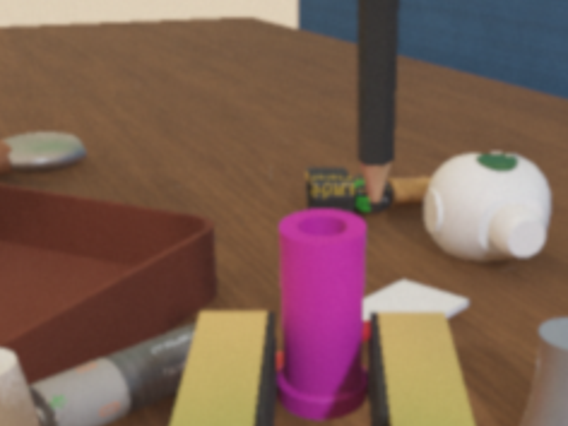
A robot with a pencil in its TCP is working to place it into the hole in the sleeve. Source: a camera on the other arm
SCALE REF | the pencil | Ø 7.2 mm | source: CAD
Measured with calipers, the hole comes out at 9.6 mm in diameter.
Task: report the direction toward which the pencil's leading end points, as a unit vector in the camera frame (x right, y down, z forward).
[0.02, 0.82, 0.57]
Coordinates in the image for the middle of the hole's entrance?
(322, 226)
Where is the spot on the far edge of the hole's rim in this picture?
(323, 216)
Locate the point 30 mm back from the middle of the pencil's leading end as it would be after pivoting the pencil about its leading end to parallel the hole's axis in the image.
(380, 57)
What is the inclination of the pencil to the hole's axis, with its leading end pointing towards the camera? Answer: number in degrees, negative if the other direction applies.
-3
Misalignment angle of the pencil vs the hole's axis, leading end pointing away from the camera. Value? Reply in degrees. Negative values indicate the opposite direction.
3
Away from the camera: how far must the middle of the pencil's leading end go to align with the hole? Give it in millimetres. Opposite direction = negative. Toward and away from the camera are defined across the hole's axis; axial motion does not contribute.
-6.7
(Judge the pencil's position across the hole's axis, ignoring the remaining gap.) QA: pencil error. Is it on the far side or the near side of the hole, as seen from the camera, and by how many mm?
Far side, 6.7 mm
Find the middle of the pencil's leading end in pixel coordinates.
(374, 212)
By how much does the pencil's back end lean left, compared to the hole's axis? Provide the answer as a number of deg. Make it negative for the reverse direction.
1
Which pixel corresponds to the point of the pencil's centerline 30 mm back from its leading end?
(377, 59)
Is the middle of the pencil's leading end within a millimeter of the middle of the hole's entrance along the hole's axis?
Yes
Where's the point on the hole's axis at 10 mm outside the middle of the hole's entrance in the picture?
(322, 176)
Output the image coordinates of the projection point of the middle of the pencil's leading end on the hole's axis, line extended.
(322, 225)
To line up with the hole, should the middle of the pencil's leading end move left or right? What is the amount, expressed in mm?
Left, 10.2 mm
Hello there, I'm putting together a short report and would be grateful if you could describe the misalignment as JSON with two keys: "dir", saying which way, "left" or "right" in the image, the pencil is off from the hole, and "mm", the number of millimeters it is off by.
{"dir": "right", "mm": 10.2}
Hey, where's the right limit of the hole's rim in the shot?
(347, 226)
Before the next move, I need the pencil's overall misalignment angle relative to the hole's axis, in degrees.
3°
